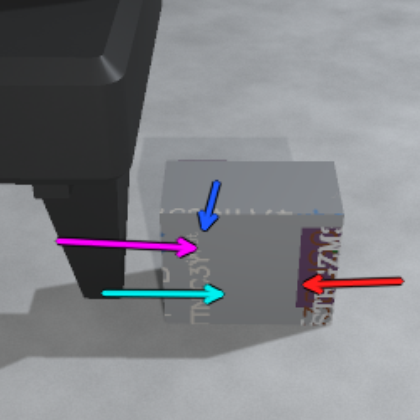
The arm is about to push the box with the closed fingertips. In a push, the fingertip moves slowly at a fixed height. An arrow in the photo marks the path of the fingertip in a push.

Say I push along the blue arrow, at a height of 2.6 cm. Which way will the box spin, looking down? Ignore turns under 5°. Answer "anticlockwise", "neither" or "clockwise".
anticlockwise

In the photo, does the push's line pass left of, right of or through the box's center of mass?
Left of it

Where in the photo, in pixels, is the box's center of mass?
(249, 243)

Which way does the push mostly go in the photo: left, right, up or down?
down

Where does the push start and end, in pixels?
From (216, 183) to (204, 227)
